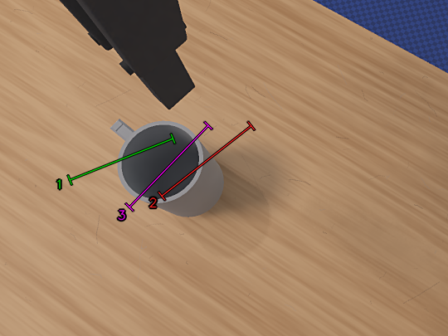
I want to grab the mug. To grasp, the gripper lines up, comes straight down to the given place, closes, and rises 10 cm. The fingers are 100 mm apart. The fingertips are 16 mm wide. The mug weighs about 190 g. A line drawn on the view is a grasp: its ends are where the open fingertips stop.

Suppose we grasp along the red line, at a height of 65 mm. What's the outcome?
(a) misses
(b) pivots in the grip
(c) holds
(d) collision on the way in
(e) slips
d
